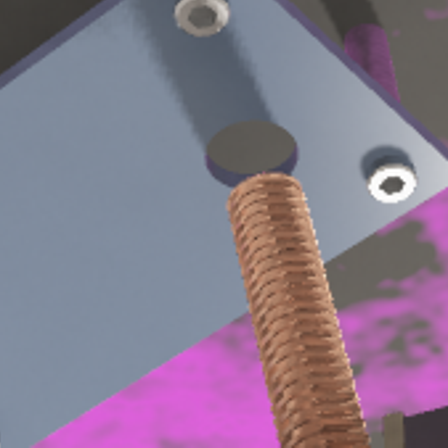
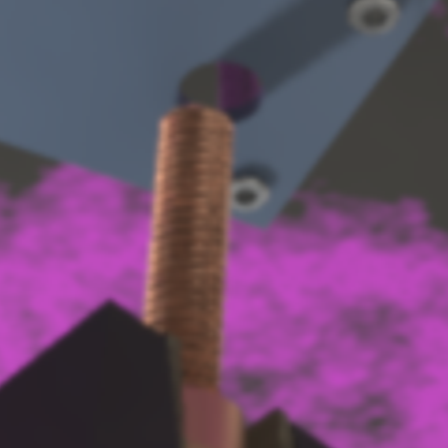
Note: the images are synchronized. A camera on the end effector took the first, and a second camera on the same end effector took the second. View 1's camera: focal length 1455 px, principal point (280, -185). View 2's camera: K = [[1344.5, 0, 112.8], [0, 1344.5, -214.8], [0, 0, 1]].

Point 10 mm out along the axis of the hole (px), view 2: (223, 163)
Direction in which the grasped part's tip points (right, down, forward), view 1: [-0.20, -0.62, 0.76]
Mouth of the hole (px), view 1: (251, 155)

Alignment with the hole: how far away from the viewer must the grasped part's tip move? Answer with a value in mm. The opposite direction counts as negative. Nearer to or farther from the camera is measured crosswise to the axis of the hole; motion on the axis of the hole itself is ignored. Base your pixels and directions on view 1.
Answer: -3

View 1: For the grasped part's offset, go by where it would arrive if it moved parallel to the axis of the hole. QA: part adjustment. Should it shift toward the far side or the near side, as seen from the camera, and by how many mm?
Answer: Near side, 3 mm

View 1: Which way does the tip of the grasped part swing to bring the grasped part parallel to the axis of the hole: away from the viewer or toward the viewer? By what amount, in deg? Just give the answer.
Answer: Away, 9 degrees

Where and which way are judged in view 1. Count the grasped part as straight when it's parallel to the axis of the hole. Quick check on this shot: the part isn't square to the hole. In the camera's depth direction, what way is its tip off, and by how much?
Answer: Toward the camera, 9°

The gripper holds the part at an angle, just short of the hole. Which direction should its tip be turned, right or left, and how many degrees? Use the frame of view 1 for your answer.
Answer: Right, 8 degrees
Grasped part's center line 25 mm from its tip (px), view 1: (320, 426)
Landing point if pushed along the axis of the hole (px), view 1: (262, 179)
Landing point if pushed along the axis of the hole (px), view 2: (197, 109)
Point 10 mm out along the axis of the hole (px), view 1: (257, 229)
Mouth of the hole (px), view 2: (220, 93)
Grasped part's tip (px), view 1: (264, 195)
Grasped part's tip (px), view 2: (197, 124)
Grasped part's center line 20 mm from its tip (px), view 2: (185, 300)

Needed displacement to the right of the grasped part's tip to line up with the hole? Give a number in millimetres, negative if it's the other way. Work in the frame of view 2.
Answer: 3

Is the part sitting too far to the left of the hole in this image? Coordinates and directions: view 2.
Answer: Yes

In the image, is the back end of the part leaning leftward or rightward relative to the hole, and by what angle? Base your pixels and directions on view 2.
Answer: Leftward, 5°

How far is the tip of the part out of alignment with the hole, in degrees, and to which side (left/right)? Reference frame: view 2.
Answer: 5 degrees, right
